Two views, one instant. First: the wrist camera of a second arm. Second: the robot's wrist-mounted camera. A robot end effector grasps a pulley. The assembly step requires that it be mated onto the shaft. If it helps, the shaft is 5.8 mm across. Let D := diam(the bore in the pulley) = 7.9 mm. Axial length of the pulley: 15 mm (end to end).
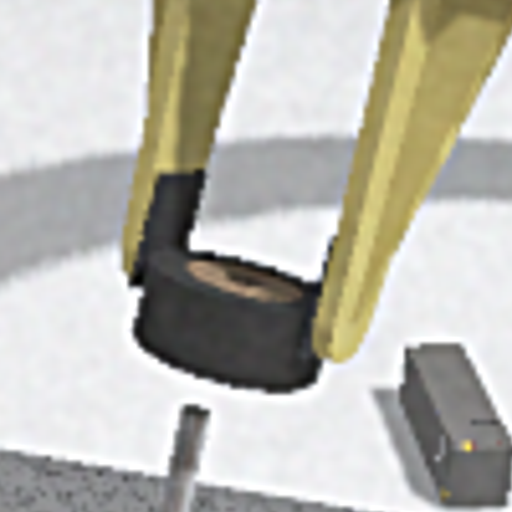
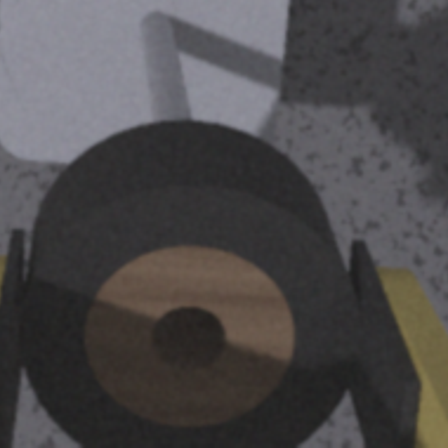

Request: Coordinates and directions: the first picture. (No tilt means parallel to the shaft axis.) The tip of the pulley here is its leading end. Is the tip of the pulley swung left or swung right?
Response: It's swung left.

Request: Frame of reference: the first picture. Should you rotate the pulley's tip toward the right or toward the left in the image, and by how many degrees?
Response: Toward the right, 2°

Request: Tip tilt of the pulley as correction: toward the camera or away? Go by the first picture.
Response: As correction, the tip should be tilted 2° away from the camera.

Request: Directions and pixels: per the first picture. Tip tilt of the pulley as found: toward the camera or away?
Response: As found, the tip is tilted 2° toward the camera.

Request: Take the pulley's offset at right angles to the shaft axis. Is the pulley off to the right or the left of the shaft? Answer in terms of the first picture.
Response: It's off to the right.

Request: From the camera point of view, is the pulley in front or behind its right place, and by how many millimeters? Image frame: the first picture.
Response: Behind, 4 mm
